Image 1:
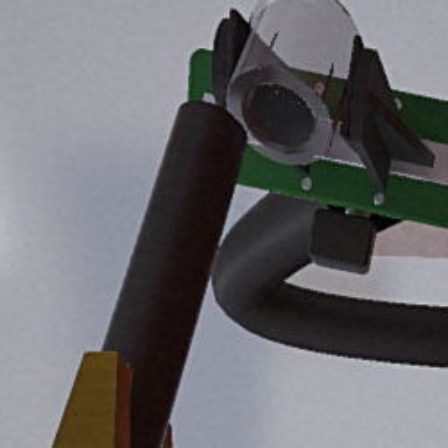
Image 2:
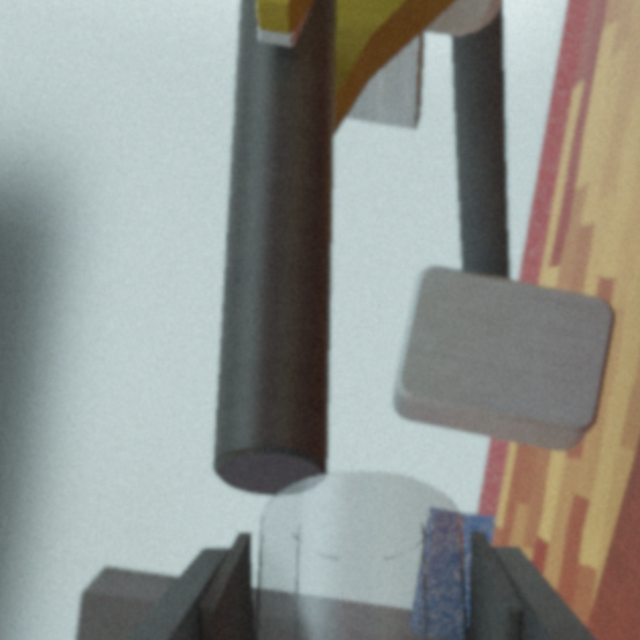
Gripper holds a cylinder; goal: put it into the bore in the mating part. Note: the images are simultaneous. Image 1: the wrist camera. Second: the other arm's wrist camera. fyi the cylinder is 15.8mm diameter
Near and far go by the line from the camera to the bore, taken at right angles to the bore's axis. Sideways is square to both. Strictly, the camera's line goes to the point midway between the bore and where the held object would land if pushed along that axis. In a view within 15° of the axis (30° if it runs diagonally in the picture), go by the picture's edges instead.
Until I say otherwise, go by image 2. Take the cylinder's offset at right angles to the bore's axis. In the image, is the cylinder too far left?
Yes
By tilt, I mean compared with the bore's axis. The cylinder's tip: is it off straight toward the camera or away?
Away, by 9°.
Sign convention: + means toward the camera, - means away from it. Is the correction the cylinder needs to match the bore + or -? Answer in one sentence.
The correction is +.
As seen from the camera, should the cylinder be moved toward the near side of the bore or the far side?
near
